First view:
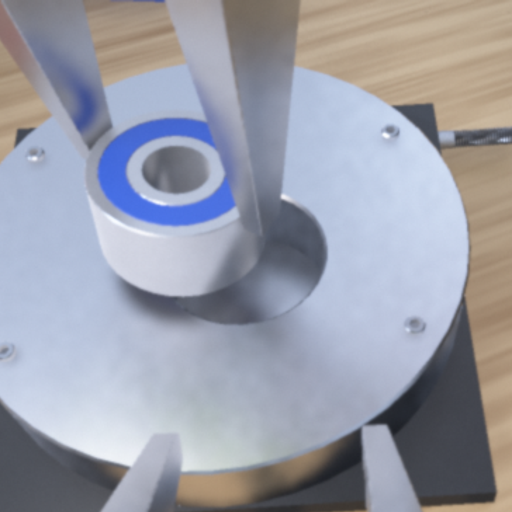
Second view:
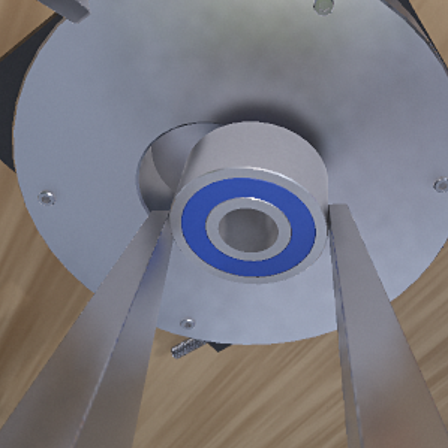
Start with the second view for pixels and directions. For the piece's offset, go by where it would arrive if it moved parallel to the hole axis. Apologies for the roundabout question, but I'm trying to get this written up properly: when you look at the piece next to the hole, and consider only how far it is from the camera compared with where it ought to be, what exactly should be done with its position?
Move it farther from the camera
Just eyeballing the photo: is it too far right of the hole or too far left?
It's too far right.
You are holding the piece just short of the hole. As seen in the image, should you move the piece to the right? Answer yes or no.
No
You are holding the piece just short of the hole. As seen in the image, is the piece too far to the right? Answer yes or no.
Yes
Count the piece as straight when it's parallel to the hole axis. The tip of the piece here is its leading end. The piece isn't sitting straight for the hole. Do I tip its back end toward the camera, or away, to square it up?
Toward
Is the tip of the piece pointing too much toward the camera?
Yes
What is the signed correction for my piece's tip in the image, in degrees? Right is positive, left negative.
-2°
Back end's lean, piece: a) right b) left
b
